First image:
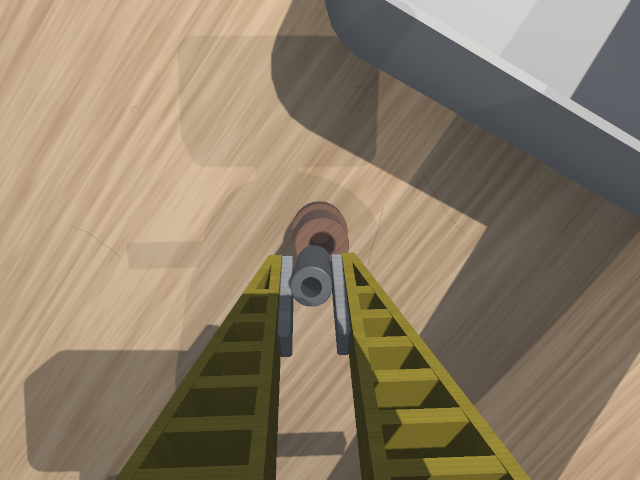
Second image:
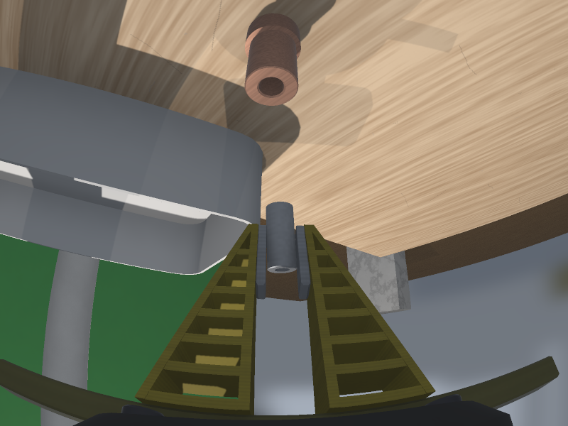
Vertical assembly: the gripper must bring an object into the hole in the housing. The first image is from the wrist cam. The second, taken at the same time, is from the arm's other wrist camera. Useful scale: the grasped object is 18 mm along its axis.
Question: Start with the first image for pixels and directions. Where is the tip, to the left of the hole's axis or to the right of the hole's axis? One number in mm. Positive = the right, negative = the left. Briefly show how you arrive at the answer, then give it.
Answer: Tip at (313, 261), hole at (321, 245)
Gap along the axis ≈ 43.4 mm
Pushed straight in, it lands at (312, 228)
Its miss has a component of 9.7 px to the left
Scale that way ≈ 2.95 px/mm
Offset = 9.7 / 2.95 = 3.3 mm
Answer: -3.3

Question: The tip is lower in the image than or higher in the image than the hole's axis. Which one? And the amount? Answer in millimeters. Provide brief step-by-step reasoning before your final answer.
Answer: Tip at (313, 261), hole at (321, 245)
Gap along the axis ≈ 43.4 mm
Pushed straight in, it lands at (312, 228)
Its miss has a component of 16.7 px toward the top of the picture
Scale that way ≈ 2.89 px/mm
Offset = 16.7 / 2.89 = 5.8 mm
Answer: Higher, 5.8 mm

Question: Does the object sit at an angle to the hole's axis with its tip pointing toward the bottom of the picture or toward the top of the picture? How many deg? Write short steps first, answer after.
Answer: Tip at (313, 261)
10 mm back along its center line: (312, 274)
If it were straight, that would be at (314, 274)
The difference has a component of 0.2 px toward the bottom of the picture
At about 4.77 px/mm, that's 0.2 / 4.77 = 0.0 mm
Its back end leans asin(0.0 / 10) = 0° that way
Answer: 0°

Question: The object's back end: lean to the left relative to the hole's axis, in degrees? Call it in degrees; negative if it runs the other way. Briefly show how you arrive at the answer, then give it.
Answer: Tip at (313, 261)
10 mm back along its center line: (312, 274)
If it were straight, that would be at (314, 274)
The difference has a component of 2.0 px to the left
At about 4.96 px/mm, that's 2.0 / 4.96 = 0.4 mm
Its back end leans asin(0.4 / 10) = 2° that way, so its tip points to the right
Answer: 2
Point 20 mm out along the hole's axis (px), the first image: (324, 260)
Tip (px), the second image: (279, 207)
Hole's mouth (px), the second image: (271, 87)
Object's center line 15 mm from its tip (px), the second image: (281, 259)
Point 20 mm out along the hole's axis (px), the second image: (270, 130)
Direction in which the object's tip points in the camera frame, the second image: [-0.05, -0.91, 0.42]
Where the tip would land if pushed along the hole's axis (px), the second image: (279, 99)

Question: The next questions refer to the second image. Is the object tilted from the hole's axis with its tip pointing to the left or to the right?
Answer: Left

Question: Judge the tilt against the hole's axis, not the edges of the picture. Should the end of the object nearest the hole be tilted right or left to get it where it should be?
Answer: right
